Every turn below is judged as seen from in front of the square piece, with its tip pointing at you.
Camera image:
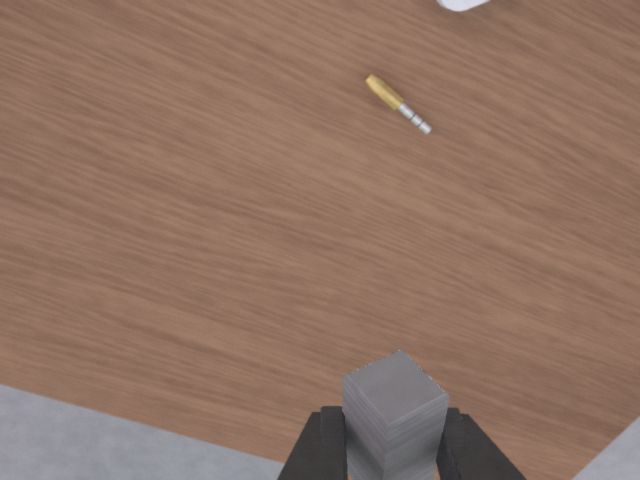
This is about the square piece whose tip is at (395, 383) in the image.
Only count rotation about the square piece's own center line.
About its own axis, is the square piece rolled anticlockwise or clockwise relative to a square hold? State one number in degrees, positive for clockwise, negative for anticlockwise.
-31
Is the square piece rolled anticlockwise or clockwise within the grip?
anticlockwise
